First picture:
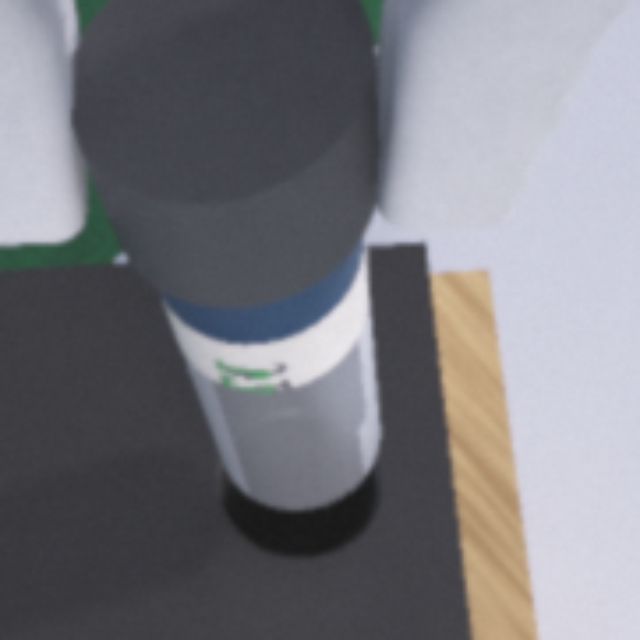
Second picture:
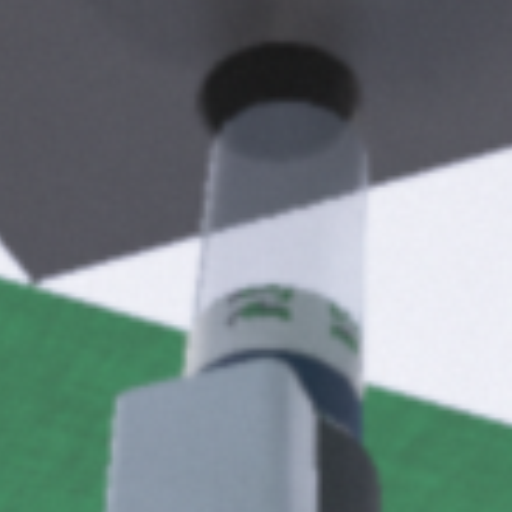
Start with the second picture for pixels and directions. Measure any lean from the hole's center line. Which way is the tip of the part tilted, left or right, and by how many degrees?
Right, 4 degrees

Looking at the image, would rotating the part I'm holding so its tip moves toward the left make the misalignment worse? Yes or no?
No

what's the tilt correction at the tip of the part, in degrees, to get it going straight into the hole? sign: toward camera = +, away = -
+7°

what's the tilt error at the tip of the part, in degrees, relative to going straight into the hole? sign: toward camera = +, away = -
-7°

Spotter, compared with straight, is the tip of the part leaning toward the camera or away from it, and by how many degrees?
Away from the camera, 7°

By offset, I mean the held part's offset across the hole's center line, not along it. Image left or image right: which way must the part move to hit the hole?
Image left
